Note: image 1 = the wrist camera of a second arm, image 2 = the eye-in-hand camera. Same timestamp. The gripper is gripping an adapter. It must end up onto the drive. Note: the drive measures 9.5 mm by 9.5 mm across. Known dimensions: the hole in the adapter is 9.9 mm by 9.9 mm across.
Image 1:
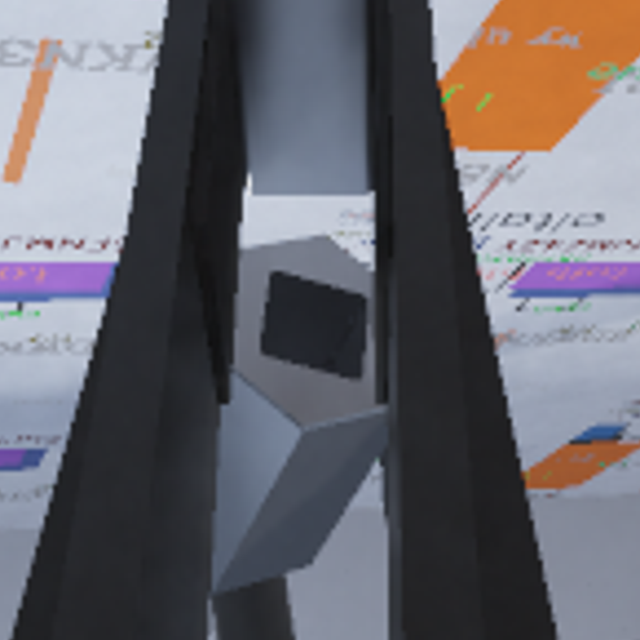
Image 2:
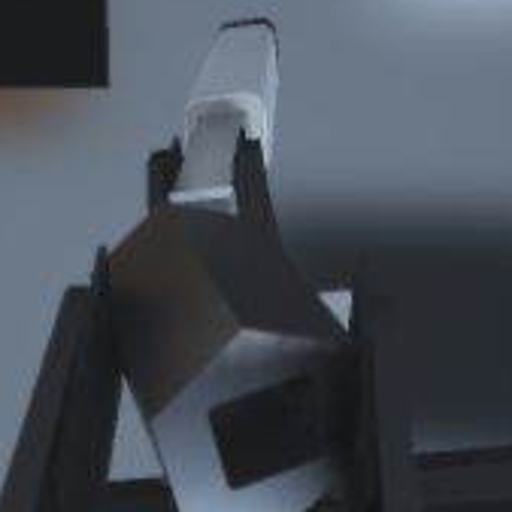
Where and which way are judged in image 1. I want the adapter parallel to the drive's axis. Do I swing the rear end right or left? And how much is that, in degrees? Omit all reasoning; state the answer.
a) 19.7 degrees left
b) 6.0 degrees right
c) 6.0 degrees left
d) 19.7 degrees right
d

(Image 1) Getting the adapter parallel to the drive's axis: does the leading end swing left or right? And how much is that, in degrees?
19.7 degrees left

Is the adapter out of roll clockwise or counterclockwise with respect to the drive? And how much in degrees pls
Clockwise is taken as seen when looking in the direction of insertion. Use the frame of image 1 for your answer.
5.4 degrees counterclockwise

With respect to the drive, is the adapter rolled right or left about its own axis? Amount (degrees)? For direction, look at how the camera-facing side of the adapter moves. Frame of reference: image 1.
5.4 degrees left

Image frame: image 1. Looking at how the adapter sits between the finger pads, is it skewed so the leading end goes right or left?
right

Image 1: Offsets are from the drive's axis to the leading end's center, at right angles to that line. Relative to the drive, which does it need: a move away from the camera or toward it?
toward

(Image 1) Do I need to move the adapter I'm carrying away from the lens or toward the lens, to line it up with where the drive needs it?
I need to move it toward the lens.

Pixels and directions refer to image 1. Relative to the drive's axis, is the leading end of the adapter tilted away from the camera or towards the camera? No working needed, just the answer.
away

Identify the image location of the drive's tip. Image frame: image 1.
(310, 152)

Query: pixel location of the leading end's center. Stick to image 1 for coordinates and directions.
(315, 324)

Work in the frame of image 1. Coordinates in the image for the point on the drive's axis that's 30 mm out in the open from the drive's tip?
(318, 347)

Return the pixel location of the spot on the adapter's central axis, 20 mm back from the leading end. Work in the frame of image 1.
(253, 441)

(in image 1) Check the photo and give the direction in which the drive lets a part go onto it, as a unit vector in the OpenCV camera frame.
[0.00, -0.66, -0.75]

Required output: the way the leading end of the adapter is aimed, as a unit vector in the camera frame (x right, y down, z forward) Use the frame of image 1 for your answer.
[0.33, -0.71, -0.62]

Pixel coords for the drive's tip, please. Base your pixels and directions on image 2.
(205, 224)

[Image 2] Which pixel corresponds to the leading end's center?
(184, 288)

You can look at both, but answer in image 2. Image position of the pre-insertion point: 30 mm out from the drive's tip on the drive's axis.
(184, 307)

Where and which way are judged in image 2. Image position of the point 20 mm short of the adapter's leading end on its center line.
(236, 377)

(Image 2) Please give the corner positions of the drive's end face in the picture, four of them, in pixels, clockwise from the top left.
(173, 201), (229, 194), (236, 248), (182, 254)

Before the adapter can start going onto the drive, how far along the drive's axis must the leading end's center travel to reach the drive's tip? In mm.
30 mm

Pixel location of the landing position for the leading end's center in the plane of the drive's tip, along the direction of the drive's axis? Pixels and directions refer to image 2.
(205, 209)

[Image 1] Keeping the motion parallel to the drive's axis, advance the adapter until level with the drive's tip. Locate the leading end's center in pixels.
(306, 128)

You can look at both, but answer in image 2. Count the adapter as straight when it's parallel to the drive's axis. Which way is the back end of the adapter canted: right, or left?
It's canted right.

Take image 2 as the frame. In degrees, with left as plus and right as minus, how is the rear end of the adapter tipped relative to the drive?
-20.7°
